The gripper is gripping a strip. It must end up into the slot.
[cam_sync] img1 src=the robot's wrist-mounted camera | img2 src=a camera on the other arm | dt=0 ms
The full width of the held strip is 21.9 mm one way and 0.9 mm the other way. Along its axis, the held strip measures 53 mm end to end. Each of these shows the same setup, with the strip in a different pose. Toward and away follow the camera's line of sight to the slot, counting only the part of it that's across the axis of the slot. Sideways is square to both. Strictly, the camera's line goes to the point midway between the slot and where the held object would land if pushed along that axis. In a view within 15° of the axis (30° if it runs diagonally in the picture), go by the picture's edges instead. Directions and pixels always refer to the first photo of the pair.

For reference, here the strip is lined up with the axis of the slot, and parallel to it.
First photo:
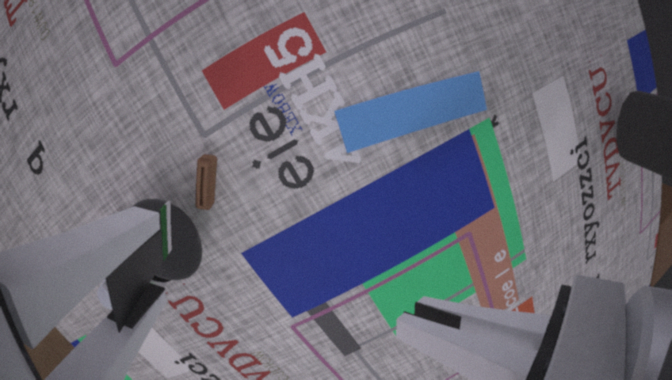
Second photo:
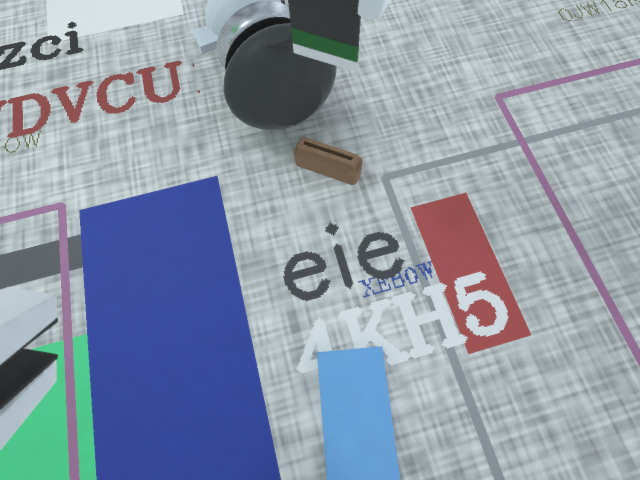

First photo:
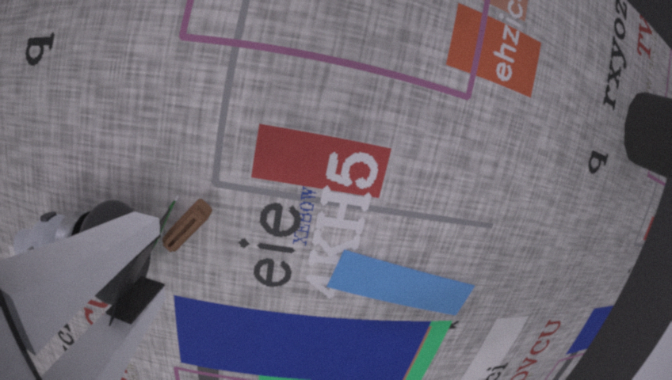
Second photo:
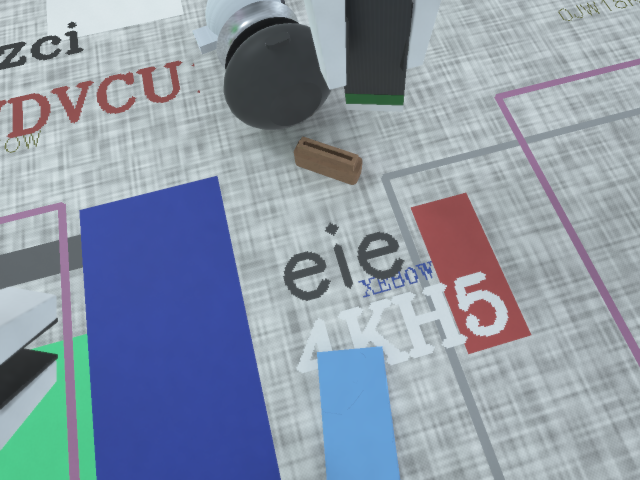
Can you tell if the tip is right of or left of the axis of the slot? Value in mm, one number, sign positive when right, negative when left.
5.5
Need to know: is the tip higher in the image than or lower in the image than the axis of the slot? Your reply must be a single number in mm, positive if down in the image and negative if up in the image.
-18.3
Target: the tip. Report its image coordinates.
[168, 216]
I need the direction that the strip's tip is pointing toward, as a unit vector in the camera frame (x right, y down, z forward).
[-0.13, -0.41, 0.90]

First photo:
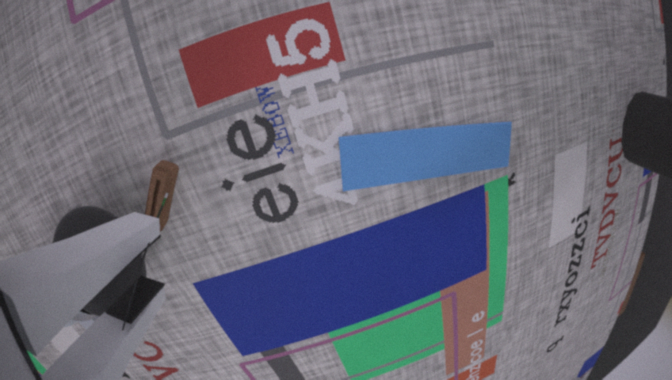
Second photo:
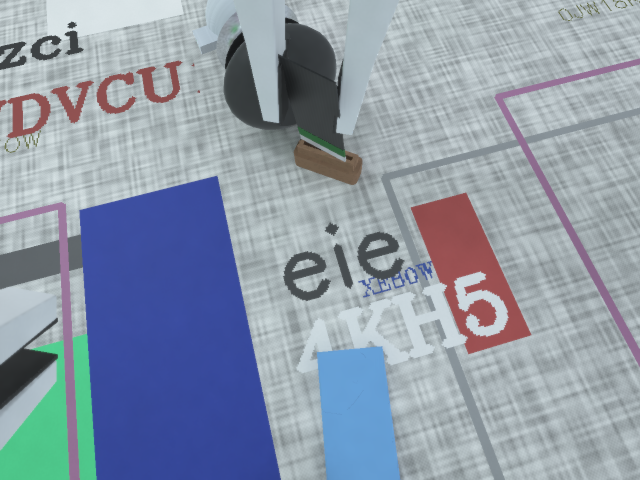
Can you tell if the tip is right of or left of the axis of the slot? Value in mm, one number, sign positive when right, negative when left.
4.1
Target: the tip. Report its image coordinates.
[158, 215]
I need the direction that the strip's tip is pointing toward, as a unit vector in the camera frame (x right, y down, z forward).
[-0.30, -0.42, 0.86]

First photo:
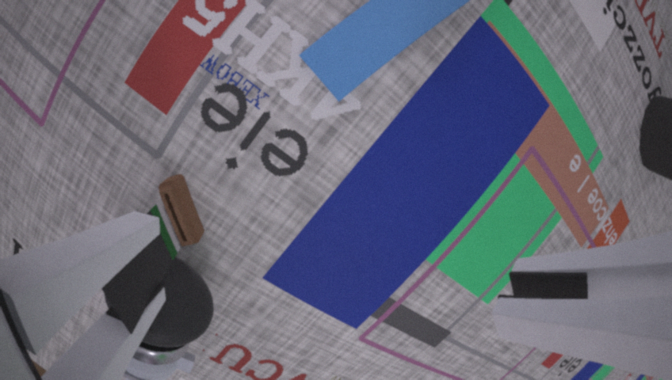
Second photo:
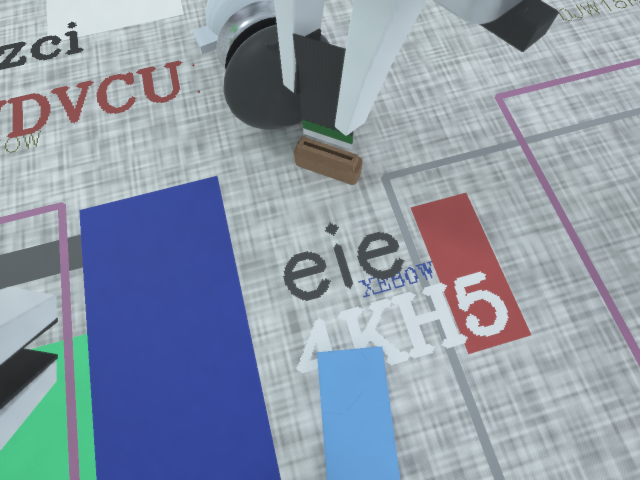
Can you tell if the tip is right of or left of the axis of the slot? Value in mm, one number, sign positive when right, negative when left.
-0.2
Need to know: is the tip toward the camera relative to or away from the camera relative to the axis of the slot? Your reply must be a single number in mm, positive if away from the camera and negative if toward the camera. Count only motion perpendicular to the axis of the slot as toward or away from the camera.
0.4
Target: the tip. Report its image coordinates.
[169, 225]
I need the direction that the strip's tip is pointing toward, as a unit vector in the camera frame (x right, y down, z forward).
[-0.14, -0.32, 0.94]
